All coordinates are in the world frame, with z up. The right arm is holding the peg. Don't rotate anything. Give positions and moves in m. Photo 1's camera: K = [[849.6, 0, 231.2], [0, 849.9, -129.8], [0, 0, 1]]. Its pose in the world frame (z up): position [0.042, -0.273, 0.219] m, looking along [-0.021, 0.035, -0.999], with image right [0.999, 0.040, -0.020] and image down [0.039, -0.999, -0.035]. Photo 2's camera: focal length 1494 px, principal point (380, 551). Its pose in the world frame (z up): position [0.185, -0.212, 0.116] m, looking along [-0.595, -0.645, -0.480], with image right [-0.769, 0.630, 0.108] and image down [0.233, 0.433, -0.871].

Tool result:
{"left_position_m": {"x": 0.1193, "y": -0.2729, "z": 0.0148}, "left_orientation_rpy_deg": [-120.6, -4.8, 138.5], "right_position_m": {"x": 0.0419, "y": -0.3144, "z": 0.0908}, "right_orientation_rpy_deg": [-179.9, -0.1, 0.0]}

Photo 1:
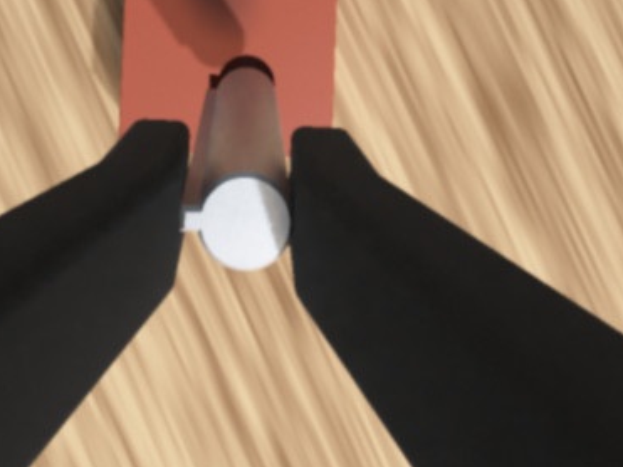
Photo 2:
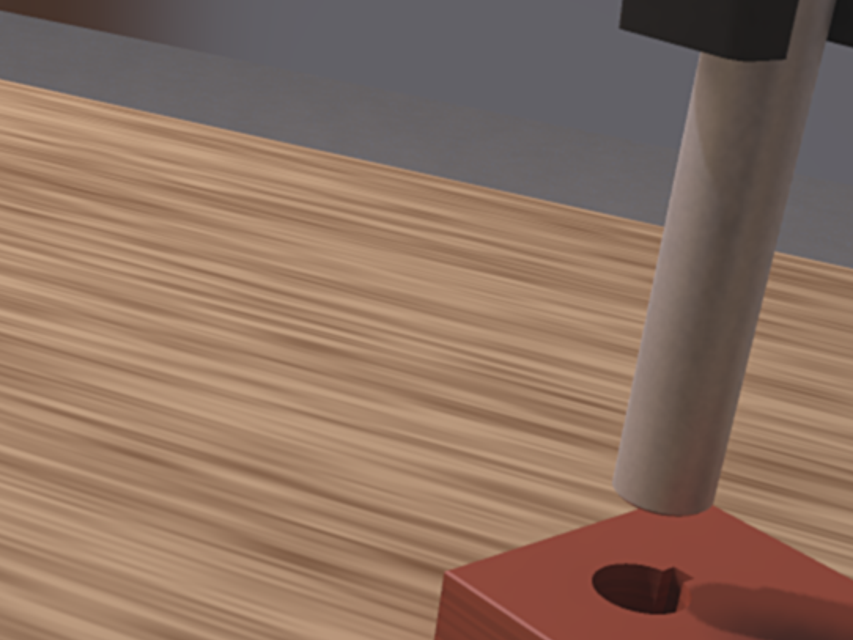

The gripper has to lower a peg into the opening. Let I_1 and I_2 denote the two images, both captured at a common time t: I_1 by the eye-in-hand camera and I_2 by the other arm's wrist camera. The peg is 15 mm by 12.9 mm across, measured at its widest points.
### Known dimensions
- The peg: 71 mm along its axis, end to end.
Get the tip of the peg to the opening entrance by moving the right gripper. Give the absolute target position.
{"x": 0.0419, "y": -0.3144, "z": 0.0771}

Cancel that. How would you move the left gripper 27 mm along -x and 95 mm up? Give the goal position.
{"x": 0.0923, "y": -0.2729, "z": 0.1098}
